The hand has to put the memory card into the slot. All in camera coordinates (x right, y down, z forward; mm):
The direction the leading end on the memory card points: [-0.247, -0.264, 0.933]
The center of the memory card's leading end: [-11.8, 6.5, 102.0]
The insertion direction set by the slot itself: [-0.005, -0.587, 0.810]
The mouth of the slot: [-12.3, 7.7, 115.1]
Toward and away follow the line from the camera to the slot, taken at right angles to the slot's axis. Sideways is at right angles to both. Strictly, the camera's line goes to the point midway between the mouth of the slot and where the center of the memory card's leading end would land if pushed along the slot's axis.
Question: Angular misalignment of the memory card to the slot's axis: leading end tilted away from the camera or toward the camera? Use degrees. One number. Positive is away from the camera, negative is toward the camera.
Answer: 22
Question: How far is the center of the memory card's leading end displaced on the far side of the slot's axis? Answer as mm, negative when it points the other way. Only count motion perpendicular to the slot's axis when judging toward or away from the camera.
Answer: -9
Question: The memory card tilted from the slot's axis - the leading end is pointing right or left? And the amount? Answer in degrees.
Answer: left, 11 degrees
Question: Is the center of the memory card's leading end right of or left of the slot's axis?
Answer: left
